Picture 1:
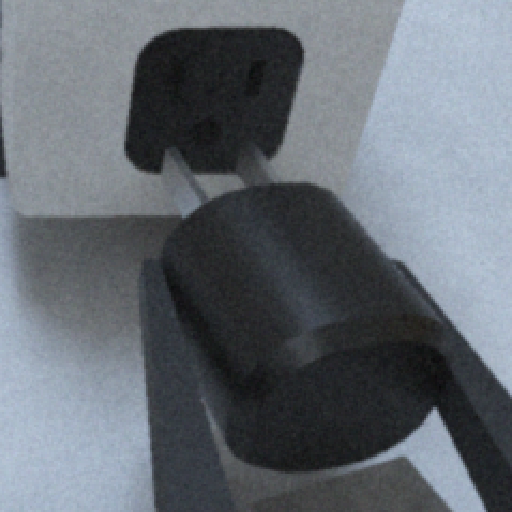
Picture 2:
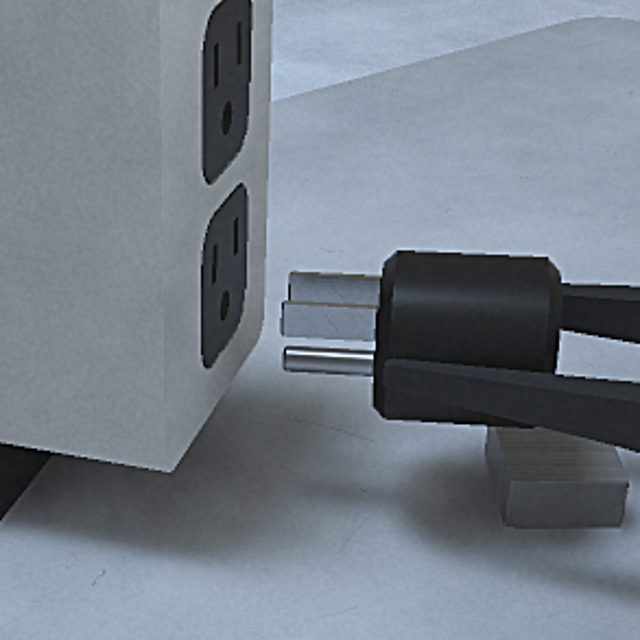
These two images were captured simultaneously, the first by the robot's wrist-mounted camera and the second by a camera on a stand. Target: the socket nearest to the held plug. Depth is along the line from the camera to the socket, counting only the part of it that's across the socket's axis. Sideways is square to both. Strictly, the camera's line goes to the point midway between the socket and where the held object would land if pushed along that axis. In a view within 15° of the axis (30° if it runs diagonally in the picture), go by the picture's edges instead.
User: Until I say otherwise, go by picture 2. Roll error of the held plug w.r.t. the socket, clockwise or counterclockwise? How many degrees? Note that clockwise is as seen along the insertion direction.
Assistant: 1 degree clockwise
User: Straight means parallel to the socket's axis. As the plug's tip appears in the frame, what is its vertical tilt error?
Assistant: Tip tilted down
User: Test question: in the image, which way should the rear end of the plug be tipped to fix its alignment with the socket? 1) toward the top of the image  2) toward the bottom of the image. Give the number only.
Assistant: 2
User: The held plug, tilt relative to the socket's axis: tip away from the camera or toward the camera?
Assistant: Toward
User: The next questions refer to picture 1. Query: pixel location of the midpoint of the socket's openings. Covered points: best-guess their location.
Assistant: (211, 105)
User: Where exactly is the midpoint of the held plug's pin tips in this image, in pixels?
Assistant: (199, 183)
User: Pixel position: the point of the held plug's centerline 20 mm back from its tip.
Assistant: (252, 264)
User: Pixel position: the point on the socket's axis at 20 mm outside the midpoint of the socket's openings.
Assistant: (241, 177)
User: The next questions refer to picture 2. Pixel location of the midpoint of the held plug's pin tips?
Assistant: (284, 329)
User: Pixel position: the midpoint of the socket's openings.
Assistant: (225, 276)
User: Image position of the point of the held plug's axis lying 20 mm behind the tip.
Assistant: (396, 335)
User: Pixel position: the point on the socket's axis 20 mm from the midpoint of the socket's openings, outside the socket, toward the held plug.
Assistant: (331, 290)
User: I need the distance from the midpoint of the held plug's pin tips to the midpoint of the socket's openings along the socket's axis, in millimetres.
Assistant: 12.5
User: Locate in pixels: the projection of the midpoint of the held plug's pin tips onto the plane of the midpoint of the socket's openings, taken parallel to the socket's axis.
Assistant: (218, 319)
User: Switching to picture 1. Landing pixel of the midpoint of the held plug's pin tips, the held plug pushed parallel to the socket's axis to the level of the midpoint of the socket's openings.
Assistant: (183, 139)
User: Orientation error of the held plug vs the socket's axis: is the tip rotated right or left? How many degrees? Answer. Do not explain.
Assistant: 9 degrees left
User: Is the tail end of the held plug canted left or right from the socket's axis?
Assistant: Right
